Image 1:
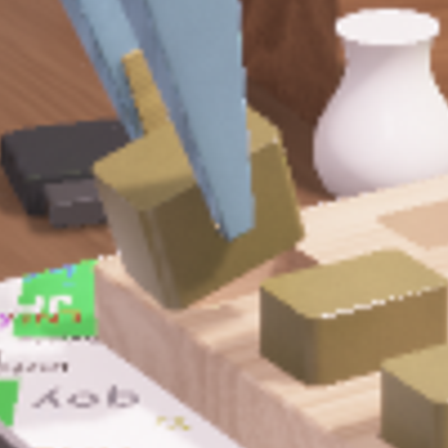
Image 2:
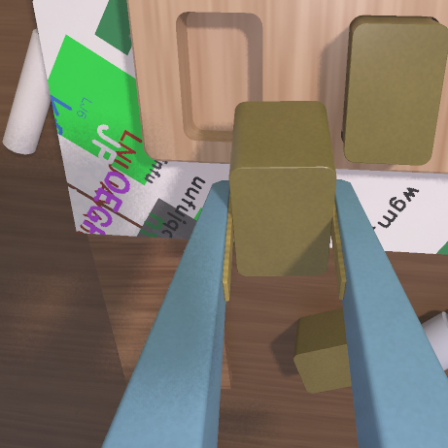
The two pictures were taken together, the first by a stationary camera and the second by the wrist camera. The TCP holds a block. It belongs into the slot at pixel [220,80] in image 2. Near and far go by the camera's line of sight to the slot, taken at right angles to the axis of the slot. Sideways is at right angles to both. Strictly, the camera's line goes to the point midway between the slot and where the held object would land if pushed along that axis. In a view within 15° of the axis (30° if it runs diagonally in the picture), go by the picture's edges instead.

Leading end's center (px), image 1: [215, 252]
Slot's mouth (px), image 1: [241, 274]
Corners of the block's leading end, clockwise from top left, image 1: [118, 268], [254, 191], [311, 237], [173, 316]
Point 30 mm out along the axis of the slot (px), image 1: [237, 110]
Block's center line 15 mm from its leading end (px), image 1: [194, 181]
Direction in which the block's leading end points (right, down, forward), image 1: [0.20, 0.70, 0.69]
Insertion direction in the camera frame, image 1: [0.01, 0.87, 0.49]
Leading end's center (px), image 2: [280, 158]
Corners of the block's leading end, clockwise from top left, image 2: [233, 101], [327, 100], [319, 206], [241, 207]
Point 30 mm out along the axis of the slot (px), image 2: [186, 113]
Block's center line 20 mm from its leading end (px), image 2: [282, 222]
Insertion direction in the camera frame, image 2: [0.10, -0.45, 0.88]
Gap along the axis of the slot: 12.5 mm
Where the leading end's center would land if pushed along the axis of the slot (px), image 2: [285, 141]
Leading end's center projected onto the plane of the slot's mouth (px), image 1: [217, 321]
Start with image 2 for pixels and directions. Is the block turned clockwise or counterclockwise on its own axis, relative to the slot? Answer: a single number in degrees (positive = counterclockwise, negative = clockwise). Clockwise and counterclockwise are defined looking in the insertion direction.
0
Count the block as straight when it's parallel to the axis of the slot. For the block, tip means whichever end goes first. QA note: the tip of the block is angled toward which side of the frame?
Left
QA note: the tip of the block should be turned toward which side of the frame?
Right
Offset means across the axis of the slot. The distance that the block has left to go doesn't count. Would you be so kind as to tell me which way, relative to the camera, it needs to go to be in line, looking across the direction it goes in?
Toward the camera
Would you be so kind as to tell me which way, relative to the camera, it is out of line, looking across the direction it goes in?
Away from the camera
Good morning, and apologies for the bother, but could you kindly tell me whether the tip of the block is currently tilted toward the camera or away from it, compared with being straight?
Toward
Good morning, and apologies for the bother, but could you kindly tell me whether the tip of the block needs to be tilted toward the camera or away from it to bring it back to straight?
Away
